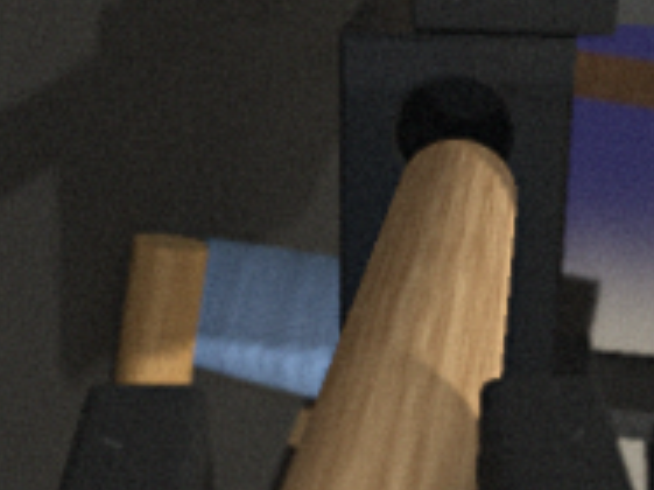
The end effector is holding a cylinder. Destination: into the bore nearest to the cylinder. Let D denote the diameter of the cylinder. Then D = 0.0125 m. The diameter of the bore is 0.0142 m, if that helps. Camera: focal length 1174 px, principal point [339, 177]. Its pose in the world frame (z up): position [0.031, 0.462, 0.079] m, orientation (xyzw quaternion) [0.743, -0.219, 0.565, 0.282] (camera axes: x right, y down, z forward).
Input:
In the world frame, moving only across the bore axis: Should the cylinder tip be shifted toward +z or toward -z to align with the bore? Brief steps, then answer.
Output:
Move to the right ≈ -2.4 mm, along [0.03, -0.13, 0.99]
Move away from the viewer ≈ 1.0 mm, along [-0.39, -0.91, -0.11]
z: -2.4 × 0.99 + 1.0 × -0.11 = -2.5 mm
So: -z
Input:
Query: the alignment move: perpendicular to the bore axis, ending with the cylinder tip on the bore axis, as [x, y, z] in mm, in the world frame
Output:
[-0.5, -0.6, -2.5]
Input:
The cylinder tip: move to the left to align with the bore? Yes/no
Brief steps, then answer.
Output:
Tip at [457, 196], bore at [451, 135]
Gap along the axis ≈ 24.2 mm
Pushed straight in, it lands at [472, 132]
Its miss has a component of 19.2 px to the right
Scale that way ≈ 7.98 px/mm
Offset = 19.2 / 7.98 = 2.4 mm
So: Yes
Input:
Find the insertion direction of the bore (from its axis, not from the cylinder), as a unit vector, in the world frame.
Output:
[0.92, -0.39, -0.08]
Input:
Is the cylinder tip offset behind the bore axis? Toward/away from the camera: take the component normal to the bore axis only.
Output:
No
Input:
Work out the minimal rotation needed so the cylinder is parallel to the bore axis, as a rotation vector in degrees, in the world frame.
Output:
[0, 0, 0]
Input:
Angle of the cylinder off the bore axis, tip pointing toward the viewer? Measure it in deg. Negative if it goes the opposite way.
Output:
0
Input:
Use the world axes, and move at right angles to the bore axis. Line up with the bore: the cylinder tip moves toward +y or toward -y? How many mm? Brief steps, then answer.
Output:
Move to the right ≈ -2.4 mm, along [0.03, -0.13, 0.99]
Move away from the viewer ≈ 1.0 mm, along [-0.39, -0.91, -0.11]
y: -2.4 × -0.13 + 1.0 × -0.91 = -0.6 mm
So: 0.6 mm -y
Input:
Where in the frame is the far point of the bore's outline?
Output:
[438, 186]
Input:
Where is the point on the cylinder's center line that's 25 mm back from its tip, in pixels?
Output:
[434, 292]
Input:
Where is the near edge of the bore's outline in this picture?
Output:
[465, 82]
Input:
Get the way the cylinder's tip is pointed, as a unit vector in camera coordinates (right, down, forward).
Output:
[0.17, -0.32, 0.93]
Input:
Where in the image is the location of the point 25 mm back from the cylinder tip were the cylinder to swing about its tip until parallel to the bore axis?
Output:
[434, 292]
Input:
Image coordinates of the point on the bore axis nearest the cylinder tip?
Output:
[432, 199]
